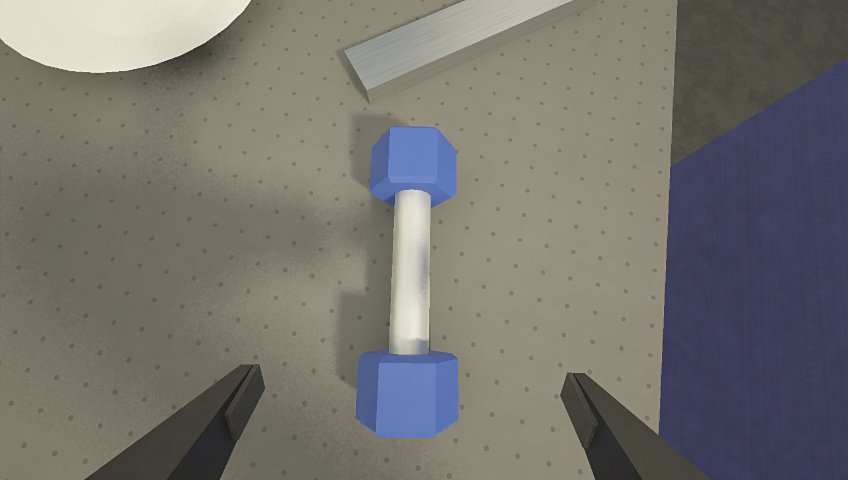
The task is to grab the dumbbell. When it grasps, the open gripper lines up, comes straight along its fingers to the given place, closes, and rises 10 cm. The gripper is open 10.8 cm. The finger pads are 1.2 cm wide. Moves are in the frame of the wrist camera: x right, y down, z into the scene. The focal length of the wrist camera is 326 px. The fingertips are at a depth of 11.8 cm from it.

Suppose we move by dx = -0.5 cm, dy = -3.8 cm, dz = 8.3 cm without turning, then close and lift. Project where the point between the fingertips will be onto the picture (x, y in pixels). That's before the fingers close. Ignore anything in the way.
(410, 260)

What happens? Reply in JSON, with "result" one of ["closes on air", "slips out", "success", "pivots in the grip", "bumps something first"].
{"result": "slips out"}

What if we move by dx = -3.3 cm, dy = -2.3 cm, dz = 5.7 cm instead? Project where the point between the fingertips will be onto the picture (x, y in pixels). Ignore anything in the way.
(356, 290)

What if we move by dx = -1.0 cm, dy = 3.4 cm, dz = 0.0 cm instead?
(387, 474)

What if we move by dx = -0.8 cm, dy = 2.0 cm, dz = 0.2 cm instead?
(392, 431)

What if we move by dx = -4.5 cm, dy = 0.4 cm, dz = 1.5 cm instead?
(303, 372)

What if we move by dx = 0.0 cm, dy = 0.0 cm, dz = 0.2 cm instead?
(414, 376)

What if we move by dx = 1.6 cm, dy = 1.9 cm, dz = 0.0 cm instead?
(457, 433)

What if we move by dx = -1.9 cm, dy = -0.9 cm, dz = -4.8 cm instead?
(320, 430)

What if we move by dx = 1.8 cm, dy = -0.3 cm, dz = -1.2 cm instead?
(467, 386)
